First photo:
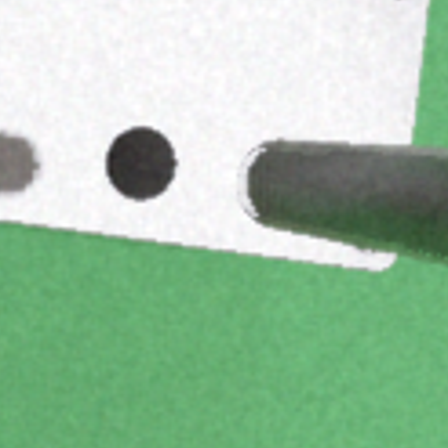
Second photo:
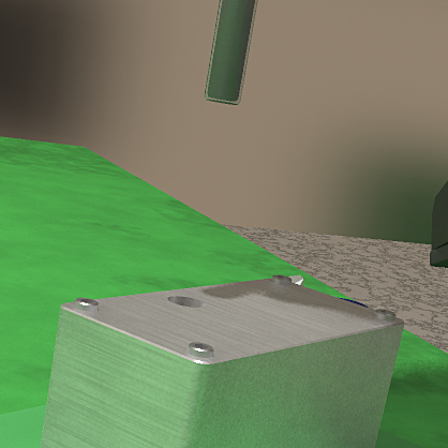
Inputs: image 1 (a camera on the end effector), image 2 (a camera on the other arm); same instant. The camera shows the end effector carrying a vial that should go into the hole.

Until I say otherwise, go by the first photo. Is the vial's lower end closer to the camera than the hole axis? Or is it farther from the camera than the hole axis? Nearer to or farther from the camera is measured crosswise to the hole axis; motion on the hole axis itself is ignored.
closer
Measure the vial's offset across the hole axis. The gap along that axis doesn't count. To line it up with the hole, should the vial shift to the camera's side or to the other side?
the other side
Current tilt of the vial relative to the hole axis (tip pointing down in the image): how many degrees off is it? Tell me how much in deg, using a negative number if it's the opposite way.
-1
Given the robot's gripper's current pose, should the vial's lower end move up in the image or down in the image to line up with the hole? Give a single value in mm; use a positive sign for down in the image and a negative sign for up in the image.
-1
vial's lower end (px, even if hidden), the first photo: (275, 183)
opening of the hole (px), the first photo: (141, 163)
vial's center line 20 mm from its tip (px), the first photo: (355, 194)
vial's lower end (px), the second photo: (221, 102)
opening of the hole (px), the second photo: (186, 301)
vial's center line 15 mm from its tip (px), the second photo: (231, 42)
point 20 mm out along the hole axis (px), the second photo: (199, 229)
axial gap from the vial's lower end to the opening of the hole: 54 mm
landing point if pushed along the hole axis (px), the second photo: (186, 300)
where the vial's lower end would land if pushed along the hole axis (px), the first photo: (131, 170)
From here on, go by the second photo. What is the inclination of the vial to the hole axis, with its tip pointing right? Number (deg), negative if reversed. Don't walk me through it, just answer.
+1
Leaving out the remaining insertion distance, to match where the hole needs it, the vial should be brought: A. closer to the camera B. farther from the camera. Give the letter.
A
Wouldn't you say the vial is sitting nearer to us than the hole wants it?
No
